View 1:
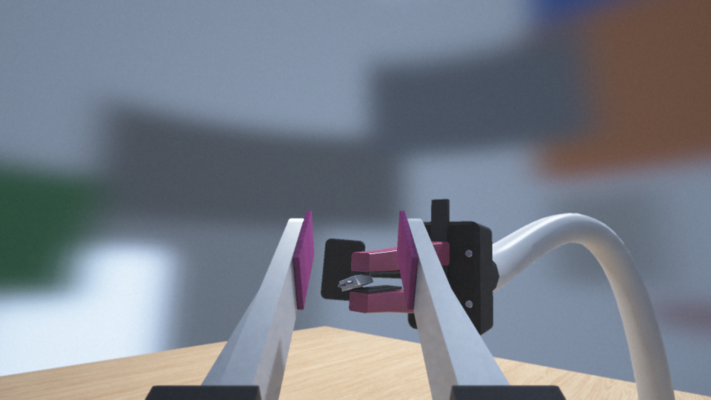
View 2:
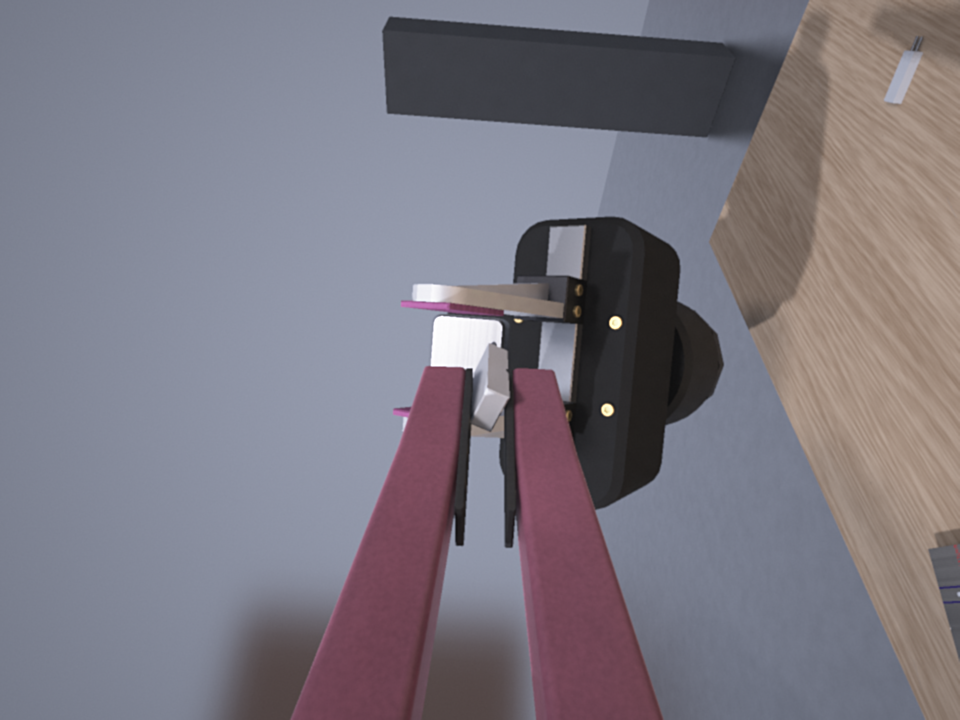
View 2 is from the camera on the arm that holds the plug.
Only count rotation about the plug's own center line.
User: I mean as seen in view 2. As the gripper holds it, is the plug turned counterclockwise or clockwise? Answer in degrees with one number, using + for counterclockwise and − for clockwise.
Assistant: -23
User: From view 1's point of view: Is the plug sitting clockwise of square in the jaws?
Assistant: No
